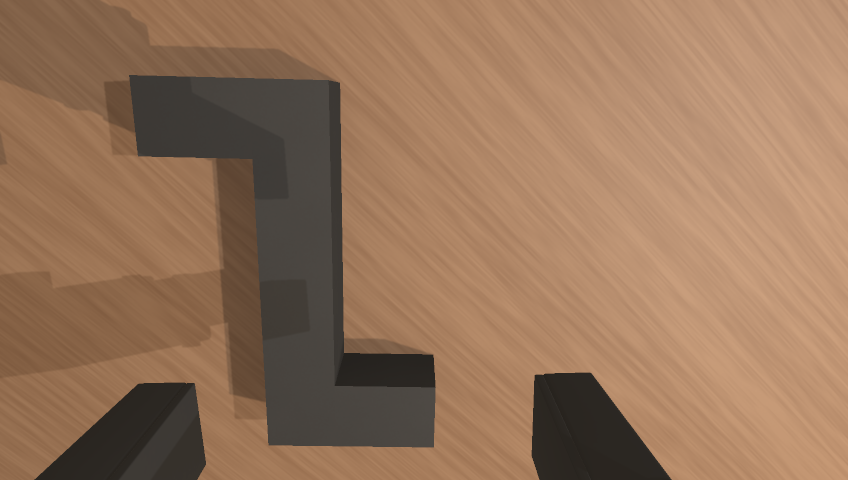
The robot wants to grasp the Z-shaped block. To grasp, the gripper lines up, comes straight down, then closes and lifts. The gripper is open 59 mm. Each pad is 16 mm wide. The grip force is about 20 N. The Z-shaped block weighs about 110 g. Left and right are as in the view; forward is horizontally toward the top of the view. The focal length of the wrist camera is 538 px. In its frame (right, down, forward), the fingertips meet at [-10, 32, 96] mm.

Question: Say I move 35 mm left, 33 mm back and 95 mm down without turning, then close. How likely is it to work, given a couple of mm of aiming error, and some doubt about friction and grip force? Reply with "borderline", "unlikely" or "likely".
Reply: borderline

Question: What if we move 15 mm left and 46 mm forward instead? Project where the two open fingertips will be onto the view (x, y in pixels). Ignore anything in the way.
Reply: [71, 162] and [449, 154]

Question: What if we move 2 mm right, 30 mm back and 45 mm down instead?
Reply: [285, 424] and [501, 419]
